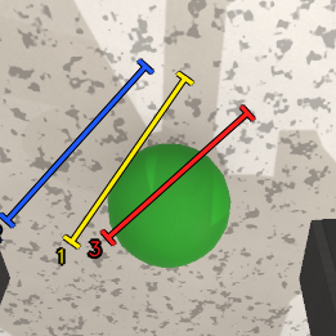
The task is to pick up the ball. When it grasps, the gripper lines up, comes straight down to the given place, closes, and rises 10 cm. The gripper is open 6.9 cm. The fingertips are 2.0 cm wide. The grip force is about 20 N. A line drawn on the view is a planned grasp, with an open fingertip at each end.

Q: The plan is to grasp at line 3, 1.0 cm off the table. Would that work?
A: Yes.
